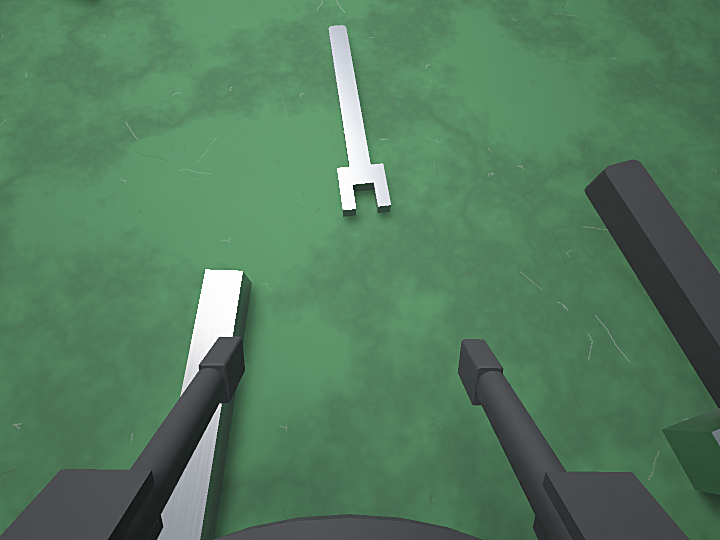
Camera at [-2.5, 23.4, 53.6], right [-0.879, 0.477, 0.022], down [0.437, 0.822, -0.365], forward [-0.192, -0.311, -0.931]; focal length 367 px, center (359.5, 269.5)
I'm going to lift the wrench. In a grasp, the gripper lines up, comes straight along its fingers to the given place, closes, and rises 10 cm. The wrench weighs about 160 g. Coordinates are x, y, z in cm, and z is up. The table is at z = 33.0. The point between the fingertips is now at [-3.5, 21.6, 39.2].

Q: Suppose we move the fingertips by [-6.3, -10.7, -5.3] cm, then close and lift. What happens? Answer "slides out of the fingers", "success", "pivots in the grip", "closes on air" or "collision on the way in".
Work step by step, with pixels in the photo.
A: Open fingertips: [295, 169] and [424, 172]
Their height above the table: 1.0 cm
Way in: clear.
The fingers overlap it by 0.3 cm from their tips.
Width at the pads: 3.0 cm
Once gripped, the pads press on it about 5° from head-on.
Weight: about 160 g
Center of mass: [351, 118]
The pads can hold that.
Answer: success

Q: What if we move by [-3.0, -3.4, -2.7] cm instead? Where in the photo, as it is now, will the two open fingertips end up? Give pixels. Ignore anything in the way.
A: [289, 272] and [456, 275]

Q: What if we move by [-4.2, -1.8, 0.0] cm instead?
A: [321, 267] and [516, 270]

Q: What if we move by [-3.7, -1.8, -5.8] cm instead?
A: [321, 309] and [466, 311]

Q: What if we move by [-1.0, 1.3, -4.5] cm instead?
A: [297, 381] and [465, 382]
